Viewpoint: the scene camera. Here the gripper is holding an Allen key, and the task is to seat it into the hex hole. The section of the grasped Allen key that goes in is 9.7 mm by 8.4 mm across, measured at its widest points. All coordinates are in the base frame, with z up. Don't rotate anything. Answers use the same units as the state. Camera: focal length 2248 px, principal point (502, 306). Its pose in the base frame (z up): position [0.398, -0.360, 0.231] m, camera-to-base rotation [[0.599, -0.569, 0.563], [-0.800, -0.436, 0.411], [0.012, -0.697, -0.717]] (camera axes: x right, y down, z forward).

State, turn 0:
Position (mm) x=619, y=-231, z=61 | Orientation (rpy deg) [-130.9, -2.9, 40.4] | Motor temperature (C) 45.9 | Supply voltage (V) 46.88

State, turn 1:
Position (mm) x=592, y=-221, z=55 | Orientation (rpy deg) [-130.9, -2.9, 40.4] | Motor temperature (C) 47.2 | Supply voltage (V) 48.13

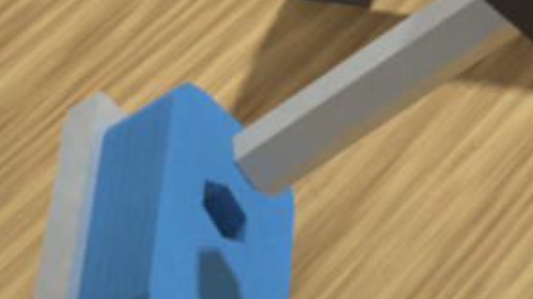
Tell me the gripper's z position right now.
55 mm
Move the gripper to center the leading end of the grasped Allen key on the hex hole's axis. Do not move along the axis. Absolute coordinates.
x=592, y=-223, z=52
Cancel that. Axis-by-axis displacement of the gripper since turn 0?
x=-27, y=10, z=-6
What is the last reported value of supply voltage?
48.13 V
